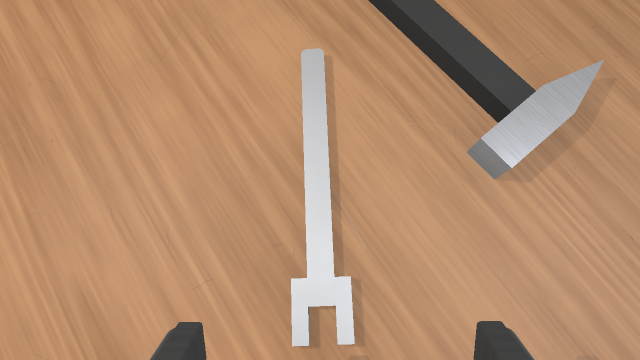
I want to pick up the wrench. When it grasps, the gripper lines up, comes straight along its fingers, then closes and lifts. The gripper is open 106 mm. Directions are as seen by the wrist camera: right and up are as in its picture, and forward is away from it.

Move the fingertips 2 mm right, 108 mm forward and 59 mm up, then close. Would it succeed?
Yes.

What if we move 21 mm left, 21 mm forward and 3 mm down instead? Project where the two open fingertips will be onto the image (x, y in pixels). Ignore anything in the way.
(173, 326) and (408, 326)

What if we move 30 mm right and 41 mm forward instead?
(288, 305) and (499, 304)
